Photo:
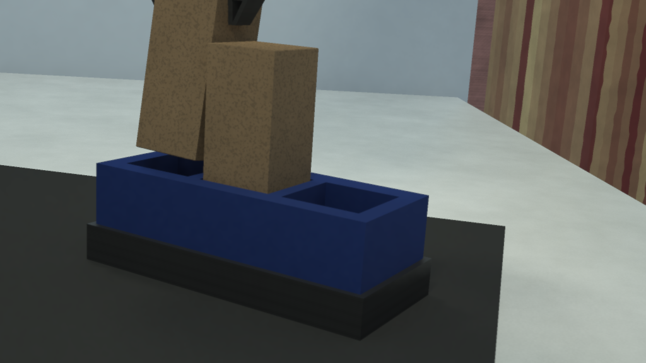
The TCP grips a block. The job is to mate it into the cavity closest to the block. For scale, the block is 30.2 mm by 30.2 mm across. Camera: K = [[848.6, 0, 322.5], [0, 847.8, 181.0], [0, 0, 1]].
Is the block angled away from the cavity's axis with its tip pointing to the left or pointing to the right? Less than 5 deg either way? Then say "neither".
left
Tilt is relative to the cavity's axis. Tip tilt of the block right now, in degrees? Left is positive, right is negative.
+6°
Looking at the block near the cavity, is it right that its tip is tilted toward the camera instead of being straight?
Yes
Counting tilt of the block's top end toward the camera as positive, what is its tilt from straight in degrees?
-4°
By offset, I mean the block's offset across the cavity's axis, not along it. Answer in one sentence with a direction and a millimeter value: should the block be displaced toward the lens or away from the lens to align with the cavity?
It should be displaced 4.4 mm away from the lens.
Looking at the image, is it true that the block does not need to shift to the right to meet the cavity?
Yes
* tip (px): [188, 153]
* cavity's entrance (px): [182, 163]
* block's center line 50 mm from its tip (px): [205, 30]
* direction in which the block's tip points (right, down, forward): [-0.16, 0.98, 0.13]
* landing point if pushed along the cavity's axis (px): [188, 166]
